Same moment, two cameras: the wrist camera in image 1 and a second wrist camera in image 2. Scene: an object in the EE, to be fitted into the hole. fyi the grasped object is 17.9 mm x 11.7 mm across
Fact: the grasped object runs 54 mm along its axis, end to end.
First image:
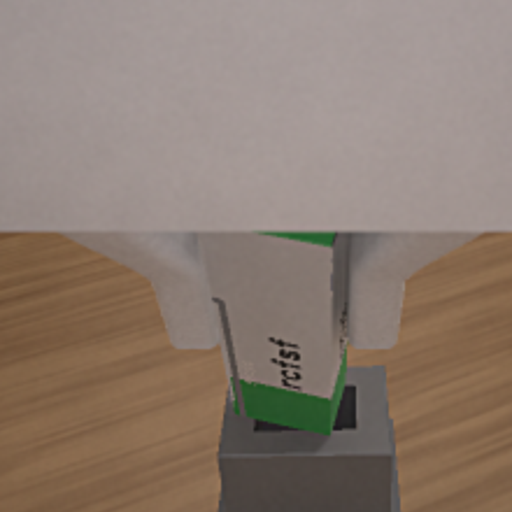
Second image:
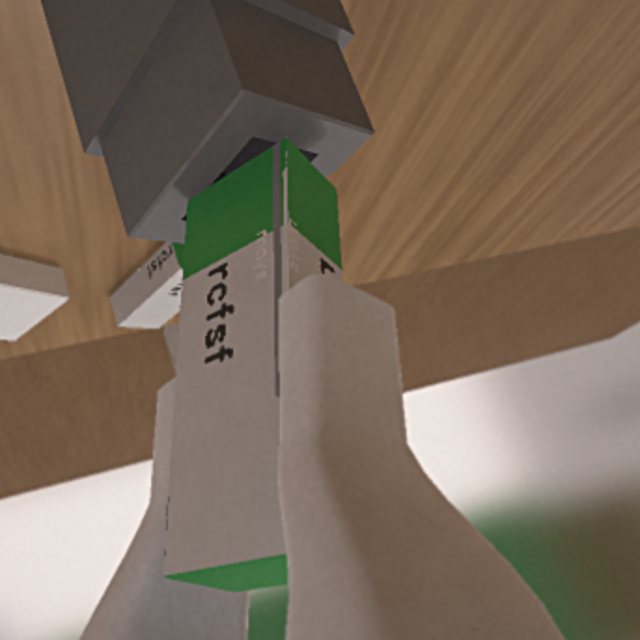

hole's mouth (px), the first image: [306, 407]
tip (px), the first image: [291, 397]
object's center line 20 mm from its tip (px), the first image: [286, 339]
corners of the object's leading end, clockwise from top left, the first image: [253, 361], [345, 381], [330, 436], [235, 414]
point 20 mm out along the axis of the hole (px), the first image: [300, 320]
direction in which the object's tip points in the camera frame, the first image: [0.00, 0.50, 0.87]
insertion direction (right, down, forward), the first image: [0.03, 0.77, 0.63]
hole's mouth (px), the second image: [248, 188]
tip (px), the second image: [261, 193]
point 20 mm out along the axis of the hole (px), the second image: [290, 308]
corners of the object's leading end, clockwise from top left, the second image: [187, 199], [286, 135], [336, 188], [240, 241]
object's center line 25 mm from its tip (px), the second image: [261, 344]
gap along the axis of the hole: 3.1 mm
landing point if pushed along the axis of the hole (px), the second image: [254, 176]
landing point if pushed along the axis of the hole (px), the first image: [292, 410]
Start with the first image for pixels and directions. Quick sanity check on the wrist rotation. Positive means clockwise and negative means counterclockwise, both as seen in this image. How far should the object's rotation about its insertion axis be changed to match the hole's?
-14.1°
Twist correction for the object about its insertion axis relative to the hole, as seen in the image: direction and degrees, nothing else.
counterclockwise 14.1°
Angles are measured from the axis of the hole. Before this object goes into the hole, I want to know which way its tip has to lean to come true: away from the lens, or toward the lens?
Toward the lens
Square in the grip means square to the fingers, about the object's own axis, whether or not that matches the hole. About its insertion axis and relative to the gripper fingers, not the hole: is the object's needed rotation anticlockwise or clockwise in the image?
anticlockwise
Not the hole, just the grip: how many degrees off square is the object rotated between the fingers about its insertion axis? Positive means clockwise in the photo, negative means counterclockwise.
14.1°
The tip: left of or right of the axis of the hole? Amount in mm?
left, 2.7 mm
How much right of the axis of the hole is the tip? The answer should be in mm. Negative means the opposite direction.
-2.7
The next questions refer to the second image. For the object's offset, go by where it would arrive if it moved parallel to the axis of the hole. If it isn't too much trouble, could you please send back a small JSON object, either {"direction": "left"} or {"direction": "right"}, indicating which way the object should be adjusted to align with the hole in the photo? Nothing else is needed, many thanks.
{"direction": "left"}
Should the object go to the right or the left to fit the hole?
It should go to the left.
